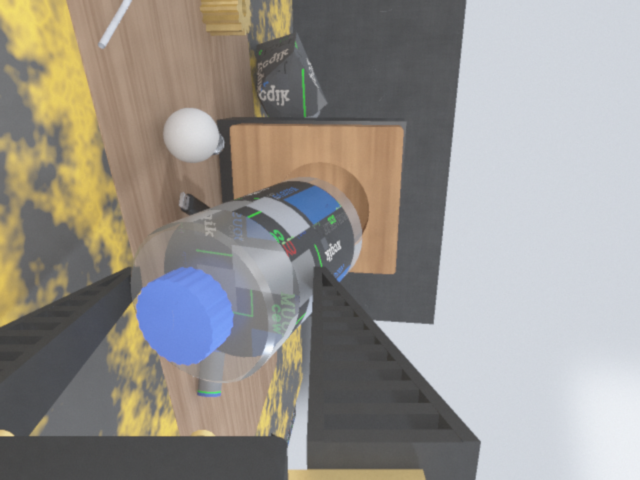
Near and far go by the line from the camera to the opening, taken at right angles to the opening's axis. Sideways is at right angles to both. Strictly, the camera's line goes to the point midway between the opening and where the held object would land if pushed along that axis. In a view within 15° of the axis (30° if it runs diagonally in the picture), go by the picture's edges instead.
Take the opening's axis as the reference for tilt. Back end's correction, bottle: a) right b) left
a
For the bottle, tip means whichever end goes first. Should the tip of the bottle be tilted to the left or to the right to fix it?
The tip should be tilted to the left.
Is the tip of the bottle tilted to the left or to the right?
The tip is tilted to the right.
